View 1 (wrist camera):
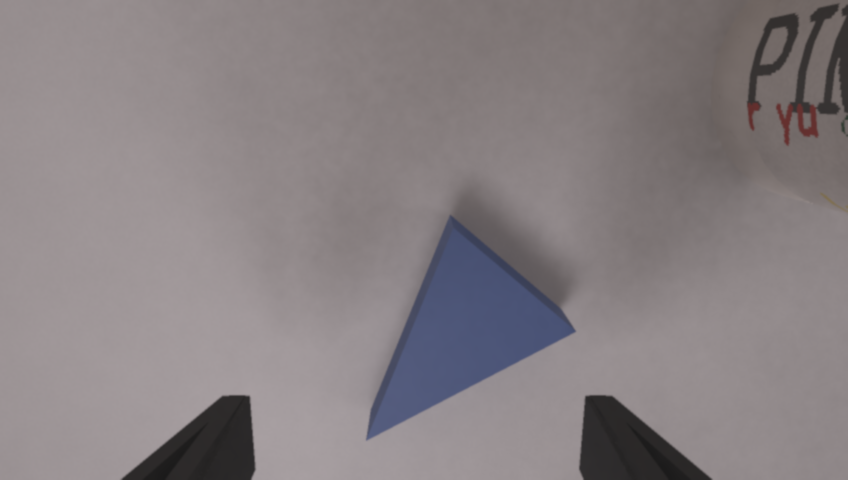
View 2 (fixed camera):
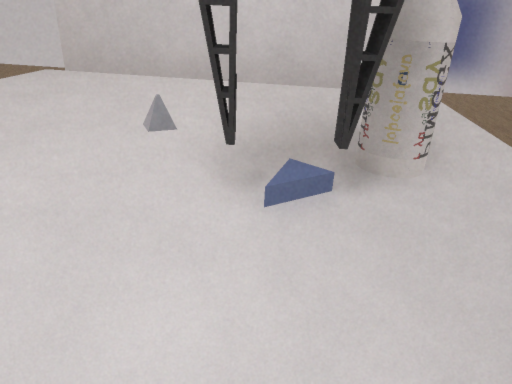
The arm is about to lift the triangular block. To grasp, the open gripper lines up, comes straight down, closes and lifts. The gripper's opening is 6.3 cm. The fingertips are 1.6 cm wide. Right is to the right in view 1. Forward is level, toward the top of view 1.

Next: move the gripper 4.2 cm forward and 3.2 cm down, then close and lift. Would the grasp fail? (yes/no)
yes
